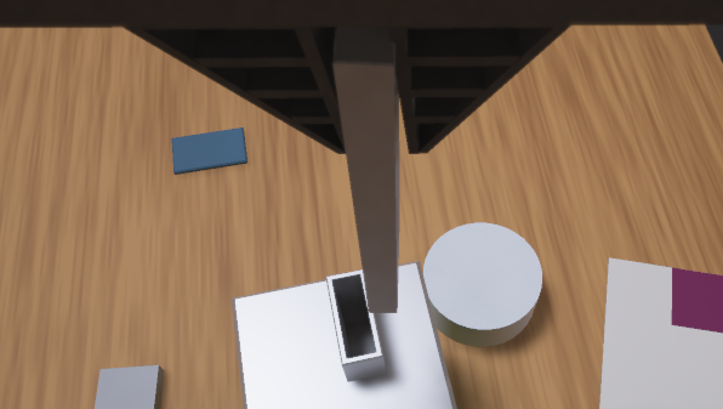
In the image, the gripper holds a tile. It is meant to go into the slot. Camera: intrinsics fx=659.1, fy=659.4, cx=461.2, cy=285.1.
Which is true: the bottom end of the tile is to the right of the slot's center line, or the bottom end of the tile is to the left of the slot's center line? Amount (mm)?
9.4 mm right
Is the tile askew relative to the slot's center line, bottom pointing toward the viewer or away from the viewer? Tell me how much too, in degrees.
6° away
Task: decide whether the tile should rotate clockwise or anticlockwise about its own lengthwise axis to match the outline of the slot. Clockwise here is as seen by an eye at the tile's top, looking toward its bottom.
anticlockwise
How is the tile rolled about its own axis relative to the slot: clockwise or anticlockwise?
clockwise
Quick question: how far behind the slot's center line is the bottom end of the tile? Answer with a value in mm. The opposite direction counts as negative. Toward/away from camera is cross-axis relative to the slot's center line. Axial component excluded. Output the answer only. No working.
-5.8
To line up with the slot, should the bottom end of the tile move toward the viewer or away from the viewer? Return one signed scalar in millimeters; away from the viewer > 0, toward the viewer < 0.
+5.8
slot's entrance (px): (353, 315)
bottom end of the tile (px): (384, 266)
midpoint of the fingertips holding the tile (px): (383, 132)
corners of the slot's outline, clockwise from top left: (331, 279), (360, 273), (376, 352), (346, 359)
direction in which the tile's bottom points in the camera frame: [-0.09, 0.35, 0.93]
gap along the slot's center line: 35.1 mm
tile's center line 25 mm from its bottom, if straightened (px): (376, 202)
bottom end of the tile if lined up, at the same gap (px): (337, 251)
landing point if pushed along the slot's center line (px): (392, 327)
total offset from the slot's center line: 11.0 mm
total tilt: 6°
